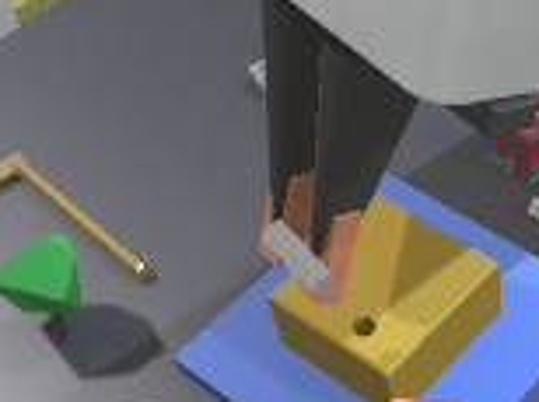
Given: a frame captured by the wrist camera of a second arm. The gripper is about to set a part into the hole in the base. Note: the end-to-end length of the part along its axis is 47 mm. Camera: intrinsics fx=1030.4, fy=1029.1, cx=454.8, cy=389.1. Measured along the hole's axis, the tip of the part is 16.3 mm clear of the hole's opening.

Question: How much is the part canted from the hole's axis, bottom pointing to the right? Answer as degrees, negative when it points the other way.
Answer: 11
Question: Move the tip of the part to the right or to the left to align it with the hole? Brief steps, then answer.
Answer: Bottom at (333, 294), hole at (364, 326)
Gap along the axis ≈ 16.3 mm
Pushed straight in, it lands at (342, 329)
Its miss has a component of 22.0 px to the left
Scale that way ≈ 3.47 px/mm
Offset = 22.0 / 3.47 = 6.3 mm
Final answer: right
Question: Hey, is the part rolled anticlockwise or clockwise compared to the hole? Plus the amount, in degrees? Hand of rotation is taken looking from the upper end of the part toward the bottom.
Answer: Hard to tell from this view: somewhere between 17° clockwise and 23° anticlockwise. I'd look again from closer, or from another side.
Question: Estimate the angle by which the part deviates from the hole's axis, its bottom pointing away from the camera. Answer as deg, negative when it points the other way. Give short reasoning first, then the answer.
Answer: Bottom at (333, 294)
30 mm back along its center line: (300, 259)
If it were straight, that would be at (313, 220)
The difference has a component of 29.1 px nearer to the camera
At about 2.99 px/mm, that's 29.1 / 2.99 = 9.7 mm
Its upper end leans asin(9.7 / 30) = 19° that way, so its bottom points further from the camera
Final answer: 19
